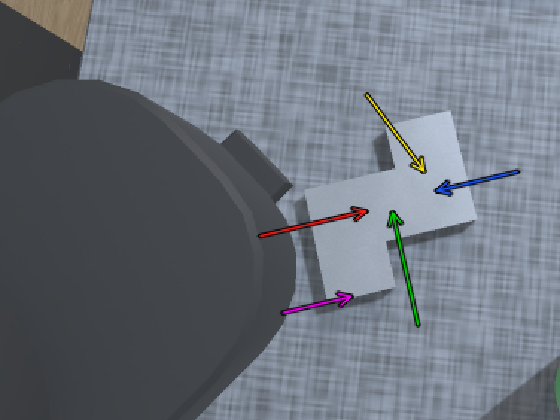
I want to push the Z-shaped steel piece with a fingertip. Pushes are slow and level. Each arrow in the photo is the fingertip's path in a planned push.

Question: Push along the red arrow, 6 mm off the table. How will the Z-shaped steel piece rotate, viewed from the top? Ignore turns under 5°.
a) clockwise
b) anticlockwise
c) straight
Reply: c

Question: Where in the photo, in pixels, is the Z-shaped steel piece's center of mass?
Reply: [390, 205]

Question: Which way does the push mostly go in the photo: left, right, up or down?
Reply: right

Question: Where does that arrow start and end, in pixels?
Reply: From [259, 236] to [365, 211]
